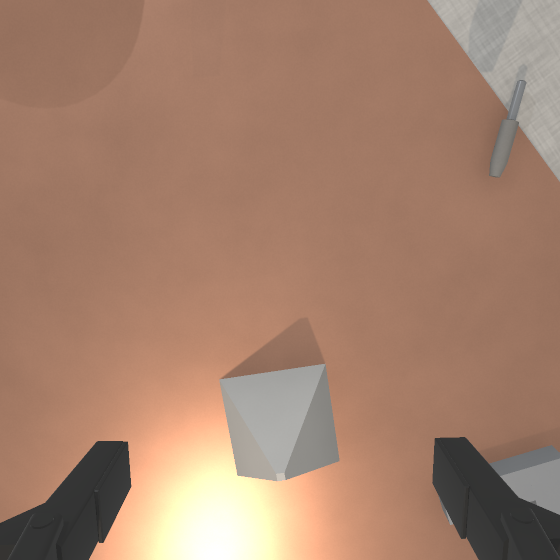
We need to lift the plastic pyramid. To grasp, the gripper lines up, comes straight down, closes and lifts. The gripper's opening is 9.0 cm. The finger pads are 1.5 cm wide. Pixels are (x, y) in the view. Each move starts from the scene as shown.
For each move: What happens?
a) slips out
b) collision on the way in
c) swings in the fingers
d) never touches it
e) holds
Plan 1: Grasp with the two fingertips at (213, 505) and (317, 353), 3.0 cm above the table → a
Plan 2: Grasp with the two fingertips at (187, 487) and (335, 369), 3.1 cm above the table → a
